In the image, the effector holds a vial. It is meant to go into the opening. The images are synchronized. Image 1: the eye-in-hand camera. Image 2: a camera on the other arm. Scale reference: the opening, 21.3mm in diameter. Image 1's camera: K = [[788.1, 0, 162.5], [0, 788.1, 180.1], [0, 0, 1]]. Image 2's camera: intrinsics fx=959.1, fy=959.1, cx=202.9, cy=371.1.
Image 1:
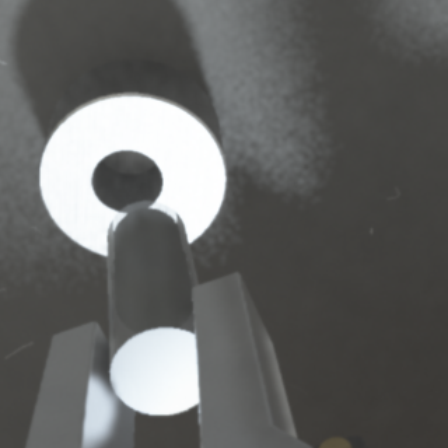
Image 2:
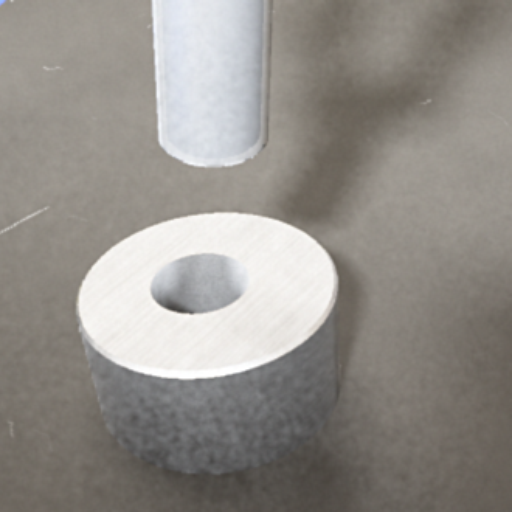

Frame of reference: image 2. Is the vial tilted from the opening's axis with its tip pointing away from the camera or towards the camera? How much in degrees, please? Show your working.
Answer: If it were straight, the vial would be seen about 61° from end-on
It's seen about 62° from end-on
Its rear end leans 62 - 61 = 1° away from the camera, so its tip points towards the camera
=> 1° towards
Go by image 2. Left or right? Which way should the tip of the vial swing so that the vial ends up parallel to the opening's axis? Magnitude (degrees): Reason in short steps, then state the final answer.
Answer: Tip at [213, 142]
20 mm back along its center line: [213, 37]
If it were straight, that would be at [200, 38]
The difference has a component of 12.2 px right
At about 5.79 px/mm, that's 12.2 / 5.79 = 2.1 mm
Its rear end leans asin(2.1 / 20) = 6° that way, so its tip points left
=> 6° right
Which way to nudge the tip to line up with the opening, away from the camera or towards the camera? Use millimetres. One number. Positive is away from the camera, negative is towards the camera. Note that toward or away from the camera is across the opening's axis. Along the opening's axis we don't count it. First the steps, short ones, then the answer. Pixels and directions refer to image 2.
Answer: Image 2: tip at [213, 142], opening at [199, 282]
Image 1: tip at [146, 235], opening at [127, 182]
Let g be the gap along the axis, d the offset away from image 2's camera, and s the offset to the right in image 2
s ≈ 6.6 mm
In image 2 it looks 25.4 mm out along the axis: 0.8 g + 0.6 d - 0.01 s = 25.4
In image 1 it looks 13.1 mm out along the axis: 0.48 g - 0.63 d - 0.61 s = 13.1
Solving: g = 33.2 mm, d = -1.9 mm
=> 1.9
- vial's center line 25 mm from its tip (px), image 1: [153, 288]
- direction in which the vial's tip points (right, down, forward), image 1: [-0.08, -0.41, 0.91]
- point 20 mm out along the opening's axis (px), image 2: [187, 202]
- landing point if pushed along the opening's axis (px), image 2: [231, 283]
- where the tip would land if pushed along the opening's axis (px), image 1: [148, 174]
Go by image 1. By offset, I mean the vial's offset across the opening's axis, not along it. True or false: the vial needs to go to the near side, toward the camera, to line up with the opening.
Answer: False
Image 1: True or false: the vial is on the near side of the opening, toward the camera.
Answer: True
